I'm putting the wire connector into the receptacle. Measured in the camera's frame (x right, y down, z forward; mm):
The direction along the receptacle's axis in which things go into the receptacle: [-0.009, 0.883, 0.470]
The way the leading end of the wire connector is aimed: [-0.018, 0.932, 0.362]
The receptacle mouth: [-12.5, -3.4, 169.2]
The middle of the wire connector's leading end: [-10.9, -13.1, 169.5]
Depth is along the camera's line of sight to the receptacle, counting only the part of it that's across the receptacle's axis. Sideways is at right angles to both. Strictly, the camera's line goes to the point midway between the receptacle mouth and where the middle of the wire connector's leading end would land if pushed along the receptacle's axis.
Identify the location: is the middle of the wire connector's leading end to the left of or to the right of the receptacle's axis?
right
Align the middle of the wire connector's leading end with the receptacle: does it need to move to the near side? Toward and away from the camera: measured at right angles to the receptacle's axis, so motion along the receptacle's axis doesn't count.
yes
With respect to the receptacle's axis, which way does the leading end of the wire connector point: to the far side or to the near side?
near side
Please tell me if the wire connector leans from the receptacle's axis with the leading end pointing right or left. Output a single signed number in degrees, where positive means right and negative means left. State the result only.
-1
